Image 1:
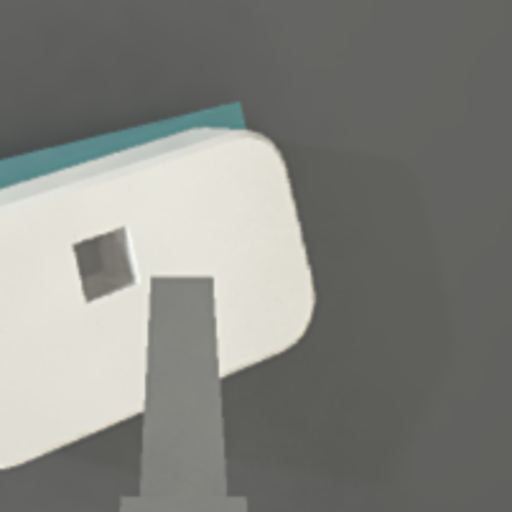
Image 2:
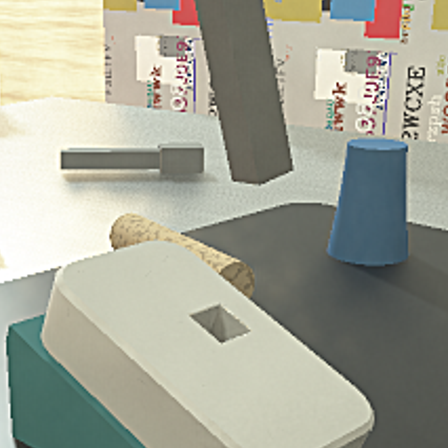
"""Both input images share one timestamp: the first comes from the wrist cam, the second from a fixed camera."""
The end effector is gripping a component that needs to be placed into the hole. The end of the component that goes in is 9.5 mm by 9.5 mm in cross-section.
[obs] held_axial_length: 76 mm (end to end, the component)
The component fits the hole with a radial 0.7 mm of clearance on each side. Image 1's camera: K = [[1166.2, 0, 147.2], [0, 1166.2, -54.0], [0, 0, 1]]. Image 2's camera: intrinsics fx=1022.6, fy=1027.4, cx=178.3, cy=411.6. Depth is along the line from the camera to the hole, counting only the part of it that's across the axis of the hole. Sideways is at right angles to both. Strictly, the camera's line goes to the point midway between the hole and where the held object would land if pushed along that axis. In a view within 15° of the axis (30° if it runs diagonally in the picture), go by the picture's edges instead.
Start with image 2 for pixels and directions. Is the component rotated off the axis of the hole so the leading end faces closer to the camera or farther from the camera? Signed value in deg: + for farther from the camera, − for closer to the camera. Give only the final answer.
-7

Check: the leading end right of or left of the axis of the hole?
Left

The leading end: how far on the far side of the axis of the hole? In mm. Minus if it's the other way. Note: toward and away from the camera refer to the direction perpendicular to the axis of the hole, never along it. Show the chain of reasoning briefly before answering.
Image 2: leading end at (262, 176), hole at (220, 322)
Image 1: leading end at (182, 304), hole at (106, 264)
Let g be the gap along the axis, d the offset away from image 2's camera, and s the offset to the right in image 2
s ≈ -3.0 mm
In image 2 it looks 32.1 mm out along the axis: 0.83 g + 0.55 d = 32.1
In image 1 it looks 12.8 mm out along the axis: 0.42 g - 0.84 d + 0.35 s = 12.8
Solving: g = 37.3 mm, d = 2.1 mm
=> 2.1

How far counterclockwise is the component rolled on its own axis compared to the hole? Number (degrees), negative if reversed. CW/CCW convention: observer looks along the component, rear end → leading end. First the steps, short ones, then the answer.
Across its leading end, its midline runs from (245, 183) to (279, 168)
Matched to the hole, that would run from (248, 184) to (277, 168)
So it's rolled about 10° clockwise
=> -10

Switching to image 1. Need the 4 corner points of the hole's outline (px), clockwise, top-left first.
(73, 244), (126, 226), (139, 283), (86, 303)

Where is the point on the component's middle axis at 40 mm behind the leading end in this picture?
(183, 472)

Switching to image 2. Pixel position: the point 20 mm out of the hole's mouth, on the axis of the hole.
(248, 252)

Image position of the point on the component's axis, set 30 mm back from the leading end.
(234, 30)

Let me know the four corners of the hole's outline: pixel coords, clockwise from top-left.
(189, 314), (220, 304), (251, 330), (221, 342)

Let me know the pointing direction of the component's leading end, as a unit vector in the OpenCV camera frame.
[0.23, 0.86, 0.46]

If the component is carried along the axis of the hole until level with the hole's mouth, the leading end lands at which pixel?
(210, 313)

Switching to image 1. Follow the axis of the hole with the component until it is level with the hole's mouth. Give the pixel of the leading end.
(88, 270)
